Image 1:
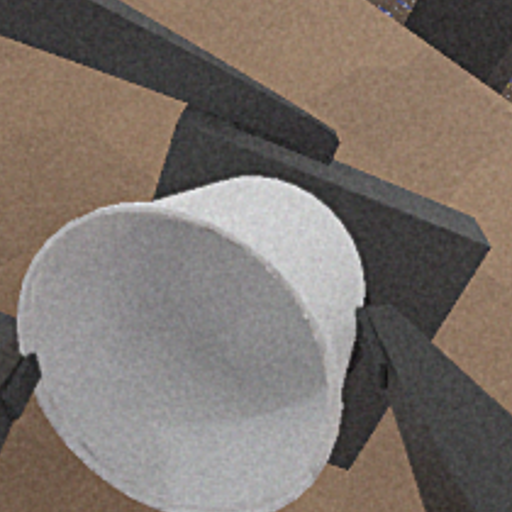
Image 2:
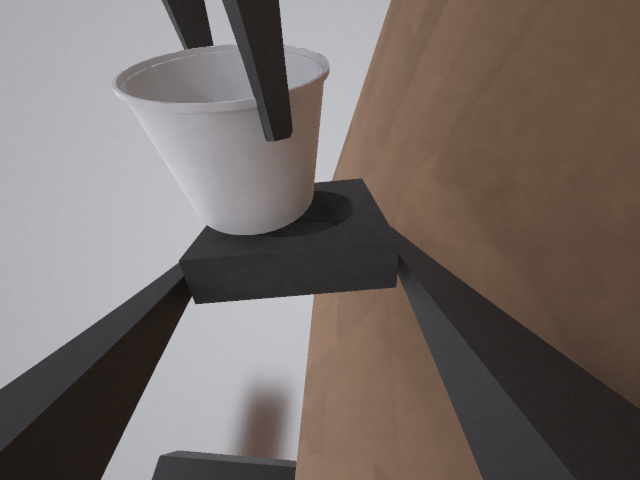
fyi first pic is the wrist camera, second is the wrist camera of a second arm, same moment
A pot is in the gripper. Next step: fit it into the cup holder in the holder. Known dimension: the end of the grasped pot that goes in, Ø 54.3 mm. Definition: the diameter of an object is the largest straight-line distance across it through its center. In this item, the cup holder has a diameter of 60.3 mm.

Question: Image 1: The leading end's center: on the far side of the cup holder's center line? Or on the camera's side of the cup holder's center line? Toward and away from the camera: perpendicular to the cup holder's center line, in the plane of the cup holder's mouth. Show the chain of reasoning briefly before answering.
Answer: Image 1: leading end at (260, 282), cup holder at (266, 323)
Image 2: leading end at (256, 194), cup holder at (296, 209)
Let g be the gap along the axis, d the offset away from image 1's camera, and s the offset to the right in image 1
s ≈ -2.8 mm
In image 1 it looks -10.3 mm out along the axis: 0.49 g + 0.87 d + 0.01 s = -10.3
In image 2 it looks 9.3 mm out along the axis: 0.93 g + 0.07 d + 0.36 s = 9.3
Solving: g = 12.5 mm, d = -18.8 mm
Final answer: camera's side

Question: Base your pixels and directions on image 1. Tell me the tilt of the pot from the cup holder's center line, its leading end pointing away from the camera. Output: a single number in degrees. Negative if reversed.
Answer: 2

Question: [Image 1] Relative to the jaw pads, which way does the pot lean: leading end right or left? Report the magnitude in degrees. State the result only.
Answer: right, 22 degrees

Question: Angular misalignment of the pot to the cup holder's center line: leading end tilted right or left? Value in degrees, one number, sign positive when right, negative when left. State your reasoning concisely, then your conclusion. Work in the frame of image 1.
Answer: Leading end at (260, 282)
50 mm back along its center line: (173, 373)
If it were straight, that would be at (247, 395)
The difference has a component of 76.8 px left
At about 5.07 px/mm, that's 76.8 / 5.07 = 15.1 mm
Its rear end leans asin(15.1 / 50) = 18° that way, so its leading end points right
Final answer: 18
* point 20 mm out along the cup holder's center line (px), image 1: (263, 360)
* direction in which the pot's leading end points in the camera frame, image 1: [0.37, -0.46, 0.81]
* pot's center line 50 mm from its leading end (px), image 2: (229, 76)
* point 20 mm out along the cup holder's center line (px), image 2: (291, 171)
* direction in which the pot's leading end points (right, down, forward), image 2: [0.02, 0.70, 0.72]
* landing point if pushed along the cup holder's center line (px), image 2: (261, 219)
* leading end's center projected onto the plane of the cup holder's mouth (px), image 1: (262, 262)

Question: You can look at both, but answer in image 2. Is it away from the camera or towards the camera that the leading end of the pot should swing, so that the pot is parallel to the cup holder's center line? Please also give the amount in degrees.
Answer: towards, 18 degrees

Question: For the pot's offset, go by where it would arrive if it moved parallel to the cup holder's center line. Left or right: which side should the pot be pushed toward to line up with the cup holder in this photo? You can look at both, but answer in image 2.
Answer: right
